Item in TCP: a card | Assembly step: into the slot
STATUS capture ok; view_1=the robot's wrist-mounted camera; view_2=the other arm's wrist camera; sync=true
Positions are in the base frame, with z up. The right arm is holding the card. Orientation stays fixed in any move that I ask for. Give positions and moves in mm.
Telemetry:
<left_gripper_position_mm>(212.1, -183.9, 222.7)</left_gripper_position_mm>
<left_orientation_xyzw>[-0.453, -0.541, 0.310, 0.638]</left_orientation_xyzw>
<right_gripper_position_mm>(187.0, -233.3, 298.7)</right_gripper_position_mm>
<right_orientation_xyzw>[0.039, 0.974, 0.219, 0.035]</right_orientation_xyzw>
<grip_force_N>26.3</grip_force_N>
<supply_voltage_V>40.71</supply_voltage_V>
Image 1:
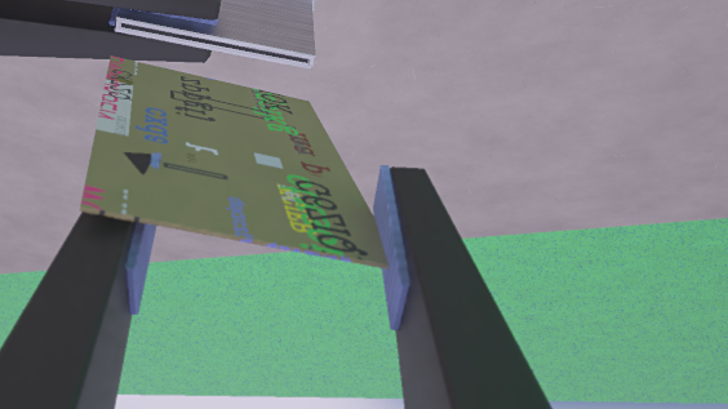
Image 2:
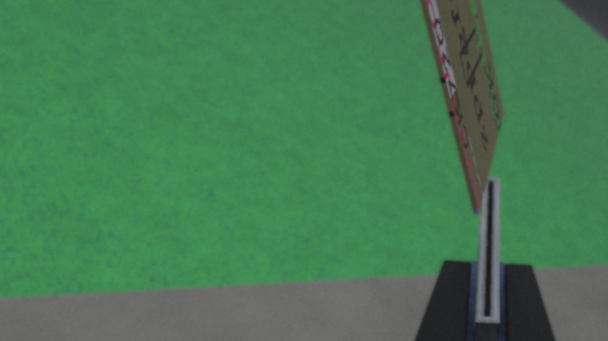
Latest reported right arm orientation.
[0.039, 0.974, 0.219, 0.035]
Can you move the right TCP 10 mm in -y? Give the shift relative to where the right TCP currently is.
(0.0, -10.0, 0.0)
